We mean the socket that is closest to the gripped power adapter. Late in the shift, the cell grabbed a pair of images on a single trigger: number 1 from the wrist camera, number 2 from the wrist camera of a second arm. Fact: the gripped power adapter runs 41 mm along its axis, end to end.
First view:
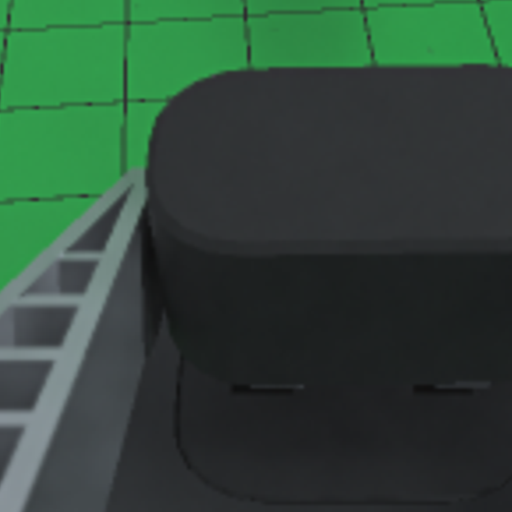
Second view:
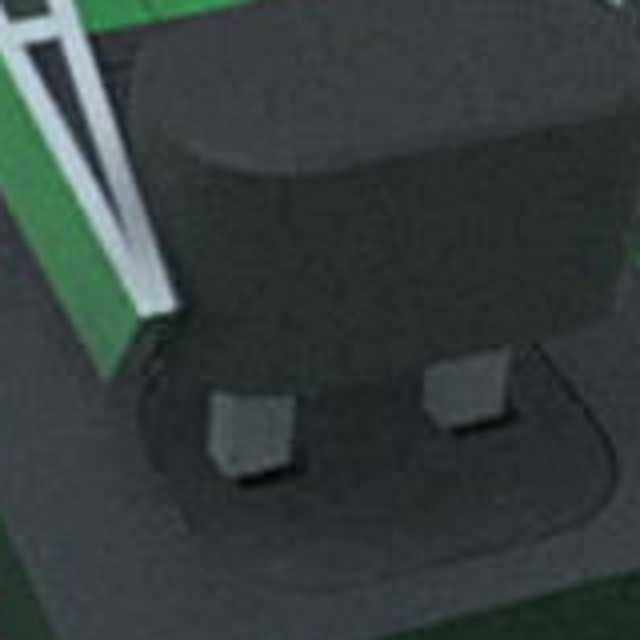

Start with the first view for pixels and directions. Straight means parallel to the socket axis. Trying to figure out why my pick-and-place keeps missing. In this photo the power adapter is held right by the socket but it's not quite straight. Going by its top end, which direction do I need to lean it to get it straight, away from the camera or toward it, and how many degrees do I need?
Away from the camera, 5°
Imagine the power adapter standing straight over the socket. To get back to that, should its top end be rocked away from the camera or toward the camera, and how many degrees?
Away from the camera, 5 degrees.
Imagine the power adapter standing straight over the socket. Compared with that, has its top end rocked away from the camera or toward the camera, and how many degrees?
Toward the camera, 5 degrees.
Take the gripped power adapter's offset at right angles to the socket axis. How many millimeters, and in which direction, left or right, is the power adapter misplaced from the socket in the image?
2.0 mm, right
